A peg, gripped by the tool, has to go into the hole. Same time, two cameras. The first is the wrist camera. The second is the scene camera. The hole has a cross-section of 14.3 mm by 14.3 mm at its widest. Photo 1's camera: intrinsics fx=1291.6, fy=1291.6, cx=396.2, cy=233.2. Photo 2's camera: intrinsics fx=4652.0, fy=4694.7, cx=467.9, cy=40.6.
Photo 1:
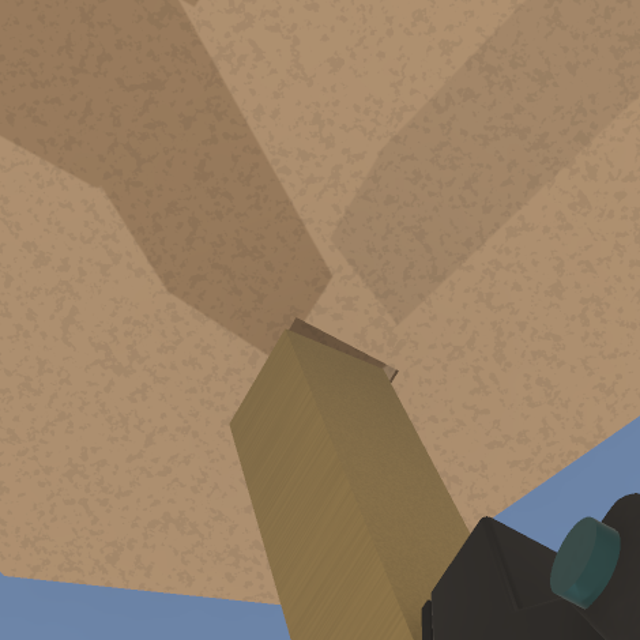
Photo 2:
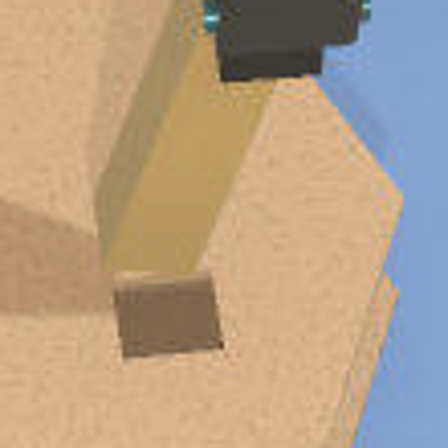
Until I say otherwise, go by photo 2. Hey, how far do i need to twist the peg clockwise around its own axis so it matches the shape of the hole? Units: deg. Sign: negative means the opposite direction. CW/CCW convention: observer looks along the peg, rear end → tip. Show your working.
Across its tip, its midline runs from (97, 232) to (187, 242)
Matched to the hole, that would run from (97, 233) to (187, 241)
So it's rolled about 1° clockwise
Answer: -1
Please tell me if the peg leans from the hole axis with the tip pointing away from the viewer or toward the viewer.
toward
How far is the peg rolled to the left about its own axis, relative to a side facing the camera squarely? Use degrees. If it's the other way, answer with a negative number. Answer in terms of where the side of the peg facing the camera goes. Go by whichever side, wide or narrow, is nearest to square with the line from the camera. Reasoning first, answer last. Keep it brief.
Across its tip, its midline runs from (97, 232) to (187, 242)
Square to the camera, that would run from (99, 219) to (185, 255)
So it's rolled about 23° to the right
Answer: -23
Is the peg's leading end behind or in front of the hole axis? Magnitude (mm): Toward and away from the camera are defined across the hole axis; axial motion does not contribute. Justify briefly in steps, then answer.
Photo 2: tip at (142, 237), hole at (167, 314)
Photo 1: tip at (307, 396), hole at (320, 391)
Let g be the gap along the axis, d the offset away from photo 2's camera, and s the offset to the right in photo 2
s ≈ -3.4 mm
In photo 2 it looks 10.6 mm out along the axis: 0.62 g + 0.78 d = 10.6
In photo 1 it looks 0.8 mm out along the axis: 0.4 g - 0.81 d + 0.42 s = 0.8
Solving: g = 12.7 mm, d = 3.5 mm
Answer: 3.5 mm behind
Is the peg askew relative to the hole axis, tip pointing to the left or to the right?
left
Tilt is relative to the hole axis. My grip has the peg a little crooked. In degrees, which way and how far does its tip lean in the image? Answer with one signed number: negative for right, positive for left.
16°
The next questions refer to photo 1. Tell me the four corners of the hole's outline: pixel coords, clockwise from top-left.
(296, 317), (398, 370), (343, 463), (241, 411)
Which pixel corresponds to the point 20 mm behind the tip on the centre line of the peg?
(347, 496)
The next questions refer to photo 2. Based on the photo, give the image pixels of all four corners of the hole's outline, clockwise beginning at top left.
(110, 279), (211, 269), (224, 349), (122, 359)
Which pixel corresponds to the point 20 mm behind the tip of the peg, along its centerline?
(183, 140)
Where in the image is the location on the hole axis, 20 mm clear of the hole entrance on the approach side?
(167, 222)
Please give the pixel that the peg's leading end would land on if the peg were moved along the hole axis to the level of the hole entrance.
(143, 294)
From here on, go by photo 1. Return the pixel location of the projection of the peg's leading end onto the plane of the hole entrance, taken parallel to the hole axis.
(313, 354)
